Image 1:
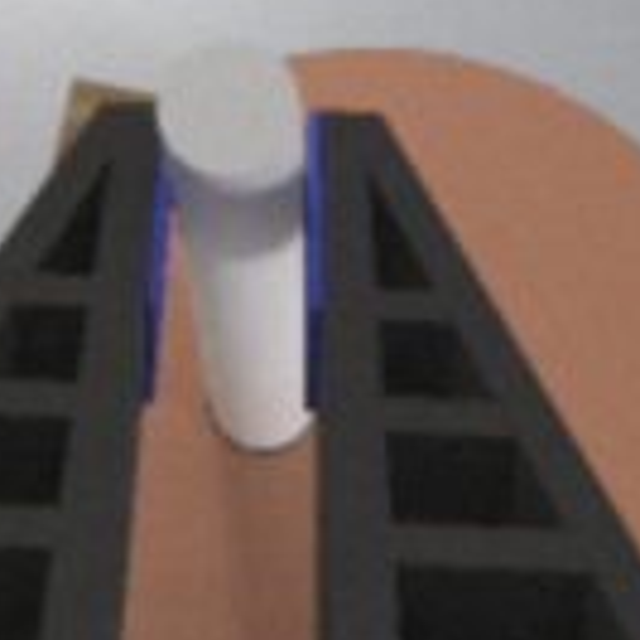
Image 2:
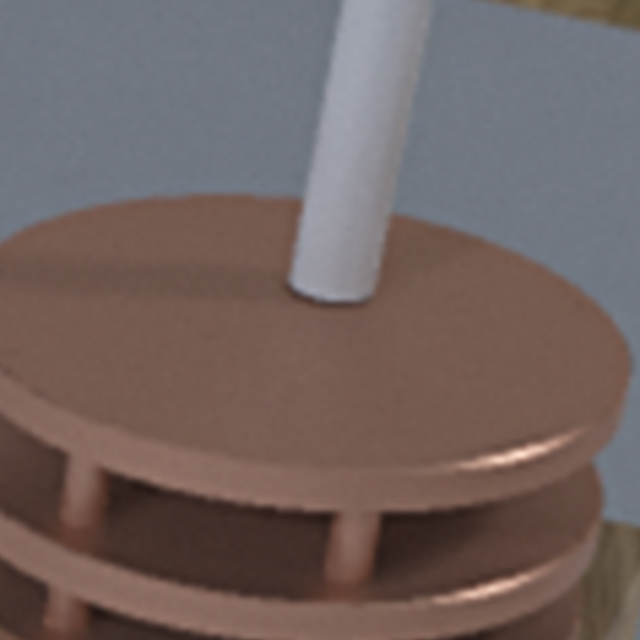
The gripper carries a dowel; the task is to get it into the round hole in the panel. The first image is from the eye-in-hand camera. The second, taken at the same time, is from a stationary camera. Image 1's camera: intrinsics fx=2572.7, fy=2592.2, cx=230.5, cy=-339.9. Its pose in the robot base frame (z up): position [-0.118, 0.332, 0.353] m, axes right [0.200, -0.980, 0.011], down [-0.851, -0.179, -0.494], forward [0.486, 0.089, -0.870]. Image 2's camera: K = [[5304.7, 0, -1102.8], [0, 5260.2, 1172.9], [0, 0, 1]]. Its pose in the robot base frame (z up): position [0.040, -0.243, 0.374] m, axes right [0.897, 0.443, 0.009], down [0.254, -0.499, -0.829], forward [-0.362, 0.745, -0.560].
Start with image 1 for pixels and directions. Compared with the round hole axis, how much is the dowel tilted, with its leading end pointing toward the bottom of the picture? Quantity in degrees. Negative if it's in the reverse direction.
1.2

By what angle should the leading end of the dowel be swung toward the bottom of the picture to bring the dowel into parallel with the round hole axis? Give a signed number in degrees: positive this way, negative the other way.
-1.2

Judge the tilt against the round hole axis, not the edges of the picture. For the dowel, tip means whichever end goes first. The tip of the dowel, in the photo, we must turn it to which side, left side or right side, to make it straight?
left
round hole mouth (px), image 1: (261, 399)
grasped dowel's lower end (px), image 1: (262, 395)
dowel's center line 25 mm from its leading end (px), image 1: (253, 314)
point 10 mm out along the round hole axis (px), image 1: (264, 370)
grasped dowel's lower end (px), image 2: (331, 285)
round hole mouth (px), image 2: (329, 288)
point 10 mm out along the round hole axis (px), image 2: (343, 208)
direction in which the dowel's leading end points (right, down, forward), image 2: [-0.04, 0.85, 0.52]
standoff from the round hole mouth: 0.04 cm
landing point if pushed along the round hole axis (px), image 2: (331, 289)
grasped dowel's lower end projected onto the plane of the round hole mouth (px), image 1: (262, 397)

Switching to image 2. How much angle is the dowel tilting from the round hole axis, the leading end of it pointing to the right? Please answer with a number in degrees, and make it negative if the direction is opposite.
-1.1

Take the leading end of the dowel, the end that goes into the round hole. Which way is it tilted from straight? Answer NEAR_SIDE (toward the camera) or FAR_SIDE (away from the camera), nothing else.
NEAR_SIDE

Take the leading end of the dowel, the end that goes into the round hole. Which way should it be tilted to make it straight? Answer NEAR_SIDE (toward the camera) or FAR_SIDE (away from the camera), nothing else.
FAR_SIDE
